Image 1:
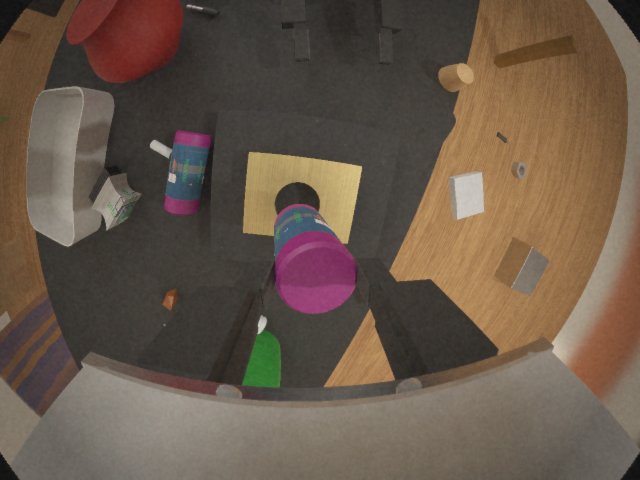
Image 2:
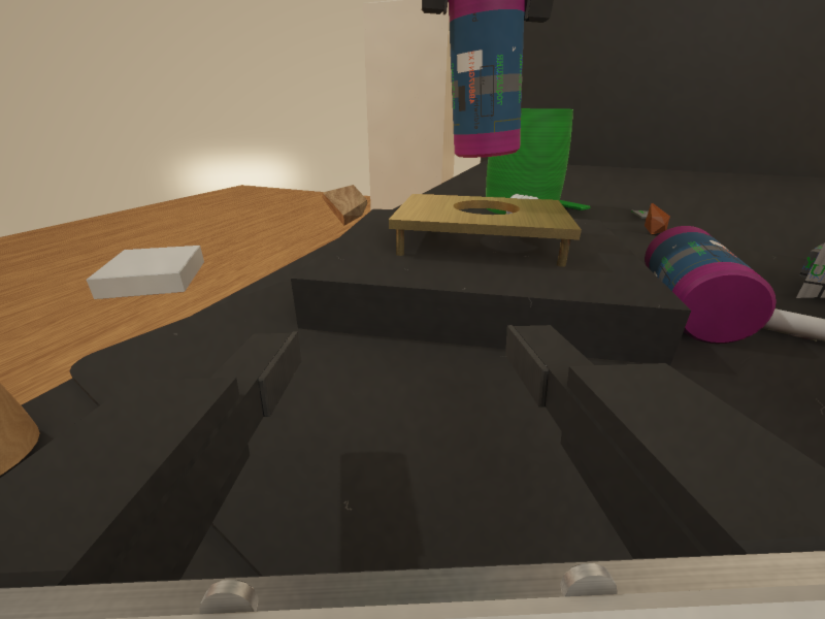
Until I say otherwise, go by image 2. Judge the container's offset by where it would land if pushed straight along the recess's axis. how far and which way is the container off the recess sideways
2.8 mm left
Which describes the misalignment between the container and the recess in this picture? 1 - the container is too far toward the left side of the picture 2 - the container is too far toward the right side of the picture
1
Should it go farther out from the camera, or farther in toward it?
Farther in toward the camera, 12.6 mm.
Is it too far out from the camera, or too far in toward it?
Too far out from the camera, 12.6 mm.
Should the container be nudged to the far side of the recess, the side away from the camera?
No
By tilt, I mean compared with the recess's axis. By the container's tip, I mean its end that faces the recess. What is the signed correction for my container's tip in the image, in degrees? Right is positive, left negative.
-6°
